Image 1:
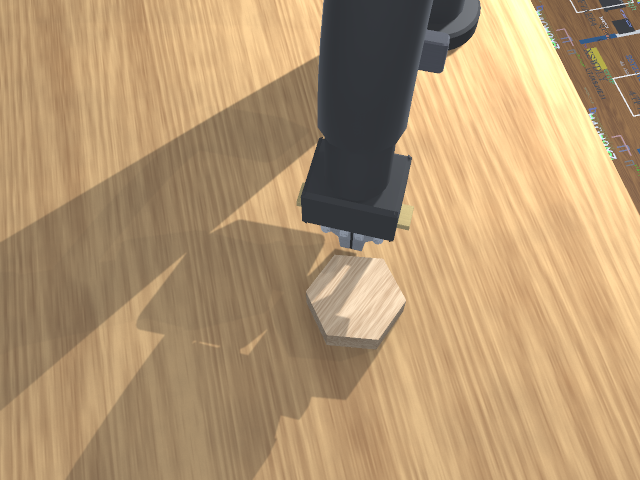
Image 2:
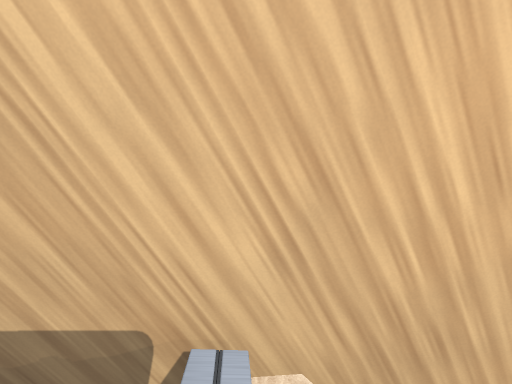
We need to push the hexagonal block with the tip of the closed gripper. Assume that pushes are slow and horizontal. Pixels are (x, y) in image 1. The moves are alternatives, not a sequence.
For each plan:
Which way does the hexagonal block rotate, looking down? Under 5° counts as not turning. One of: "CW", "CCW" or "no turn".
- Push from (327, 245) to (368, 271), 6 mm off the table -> CW
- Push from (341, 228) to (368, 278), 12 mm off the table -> CW
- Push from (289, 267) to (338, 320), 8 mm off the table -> CCW
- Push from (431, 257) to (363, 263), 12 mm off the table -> CCW
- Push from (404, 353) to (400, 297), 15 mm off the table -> CCW
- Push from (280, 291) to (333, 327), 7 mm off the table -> CCW
